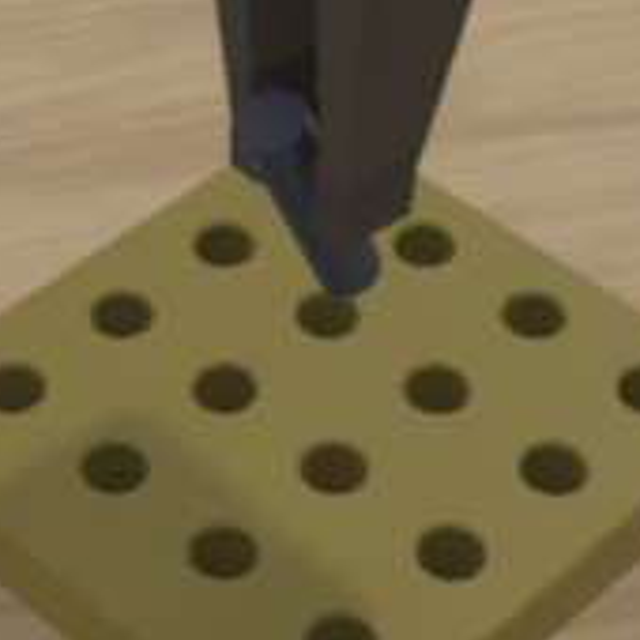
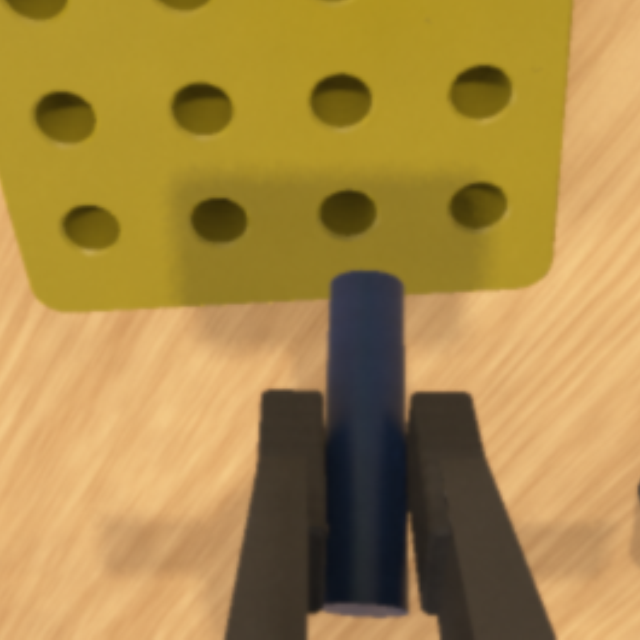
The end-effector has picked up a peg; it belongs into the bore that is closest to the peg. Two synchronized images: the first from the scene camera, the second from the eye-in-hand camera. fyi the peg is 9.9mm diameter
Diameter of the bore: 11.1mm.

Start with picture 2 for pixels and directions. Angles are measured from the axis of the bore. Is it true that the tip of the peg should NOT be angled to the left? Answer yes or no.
no
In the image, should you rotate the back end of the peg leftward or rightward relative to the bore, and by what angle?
Rightward, 5°
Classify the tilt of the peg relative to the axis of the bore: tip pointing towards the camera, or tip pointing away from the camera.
towards
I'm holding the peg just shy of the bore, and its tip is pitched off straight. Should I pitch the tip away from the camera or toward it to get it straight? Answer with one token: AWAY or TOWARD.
AWAY
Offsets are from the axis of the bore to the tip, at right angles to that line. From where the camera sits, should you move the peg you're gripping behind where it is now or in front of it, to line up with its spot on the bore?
In front
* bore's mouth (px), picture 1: (334, 466)
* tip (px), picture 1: (349, 268)
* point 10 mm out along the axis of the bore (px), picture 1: (336, 424)
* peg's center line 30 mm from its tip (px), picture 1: (287, 151)
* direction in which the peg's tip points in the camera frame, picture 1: [0.36, 0.43, 0.83]
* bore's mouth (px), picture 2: (341, 103)
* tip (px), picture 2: (366, 286)
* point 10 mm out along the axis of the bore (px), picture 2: (343, 132)
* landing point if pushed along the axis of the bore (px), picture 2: (352, 110)
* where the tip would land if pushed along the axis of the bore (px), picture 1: (335, 478)
